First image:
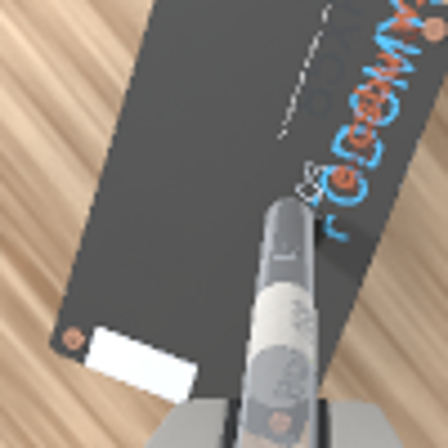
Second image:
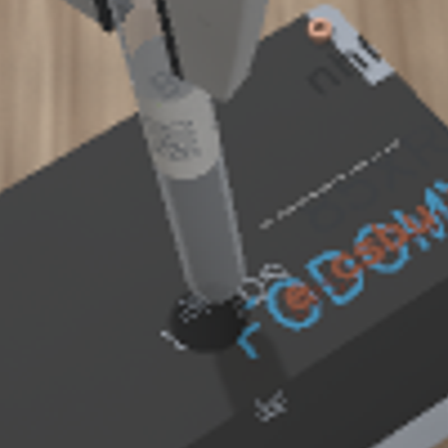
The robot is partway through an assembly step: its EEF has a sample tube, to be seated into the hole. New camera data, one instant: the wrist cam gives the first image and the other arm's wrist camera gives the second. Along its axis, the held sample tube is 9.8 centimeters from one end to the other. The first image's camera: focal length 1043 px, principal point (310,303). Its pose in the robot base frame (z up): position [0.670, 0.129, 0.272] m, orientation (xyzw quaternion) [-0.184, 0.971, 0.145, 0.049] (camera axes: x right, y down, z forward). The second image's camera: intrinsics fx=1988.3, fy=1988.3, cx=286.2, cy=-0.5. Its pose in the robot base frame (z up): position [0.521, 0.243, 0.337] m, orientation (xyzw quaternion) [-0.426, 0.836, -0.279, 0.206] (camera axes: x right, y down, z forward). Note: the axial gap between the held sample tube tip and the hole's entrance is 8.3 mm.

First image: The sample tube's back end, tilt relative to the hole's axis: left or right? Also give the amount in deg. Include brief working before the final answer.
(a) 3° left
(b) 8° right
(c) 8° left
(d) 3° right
Tip at (290,219)
50 mm back along its center line: (284,312)
If it were straight, that would be at (239,276)
The difference has a component of 43.6 px right
At about 6.02 px/mm, that's 43.6 / 6.02 = 7.2 mm
Its back end leans asin(7.2 / 50) = 8° that way, so its tip points left
=> b
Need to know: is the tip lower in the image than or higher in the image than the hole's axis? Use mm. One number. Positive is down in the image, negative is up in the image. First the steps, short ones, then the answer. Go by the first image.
Tip at (290,219), hole at (295,228)
Gap along the axis ≈ 8.3 mm
Pushed straight in, it lands at (296,212)
Its miss has a component of 16.3 px up in the image
Scale that way ≈ 4.56 px/mm
Offset = 16.3 / 4.56 = 3.6 mm
=> -3.6
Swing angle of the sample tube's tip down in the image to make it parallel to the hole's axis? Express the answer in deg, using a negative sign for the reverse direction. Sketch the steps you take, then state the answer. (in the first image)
Tip at (290,219)
50 mm back along its center line: (284,312)
If it were straight, that would be at (239,276)
The difference has a component of 36.1 px down in the image
At about 5.92 px/mm, that's 36.1 / 5.92 = 6.1 mm
Its back end leans asin(6.1 / 50) = 7° that way, so its tip points up in the image
=> 7
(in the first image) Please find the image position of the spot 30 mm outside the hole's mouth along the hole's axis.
(270,259)
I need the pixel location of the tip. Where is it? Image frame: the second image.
(216,276)
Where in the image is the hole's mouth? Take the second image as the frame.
(209,317)
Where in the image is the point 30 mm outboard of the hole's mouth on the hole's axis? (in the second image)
(182,217)
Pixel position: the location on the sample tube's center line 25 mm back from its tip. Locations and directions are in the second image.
(201,215)
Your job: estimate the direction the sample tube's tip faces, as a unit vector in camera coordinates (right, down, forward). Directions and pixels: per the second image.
[0.06, 0.49, 0.87]
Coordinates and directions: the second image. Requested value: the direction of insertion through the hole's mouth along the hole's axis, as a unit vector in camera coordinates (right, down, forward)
[0.11, 0.64, 0.76]
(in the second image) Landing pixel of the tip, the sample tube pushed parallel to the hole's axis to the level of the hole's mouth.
(223,302)
